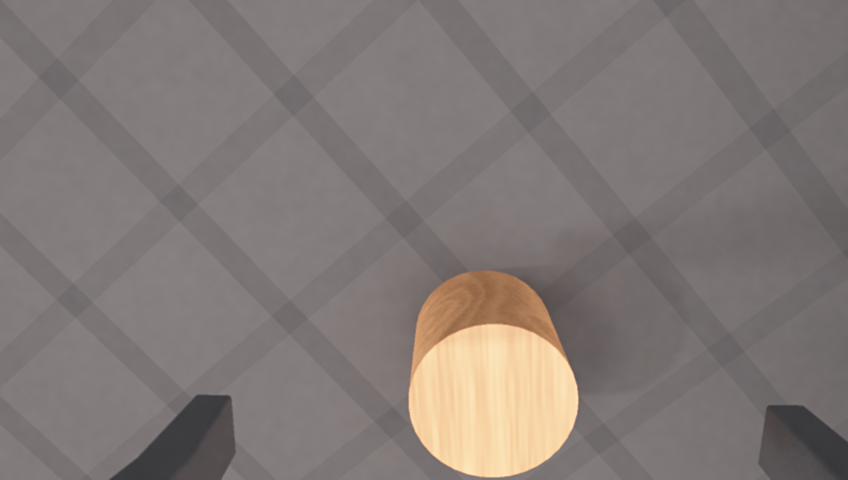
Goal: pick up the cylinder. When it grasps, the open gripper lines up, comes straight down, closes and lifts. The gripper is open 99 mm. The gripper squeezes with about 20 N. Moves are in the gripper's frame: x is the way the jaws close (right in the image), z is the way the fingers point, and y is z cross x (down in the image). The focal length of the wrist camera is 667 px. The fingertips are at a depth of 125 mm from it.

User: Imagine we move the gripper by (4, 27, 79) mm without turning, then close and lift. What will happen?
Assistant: It's held firmly, and lifts cleanly.

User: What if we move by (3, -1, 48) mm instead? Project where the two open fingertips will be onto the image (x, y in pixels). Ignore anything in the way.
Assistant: (303, 325) and (689, 330)

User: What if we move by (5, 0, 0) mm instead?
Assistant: (261, 426) and (791, 436)

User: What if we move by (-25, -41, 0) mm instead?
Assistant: (77, 213) and (646, 218)
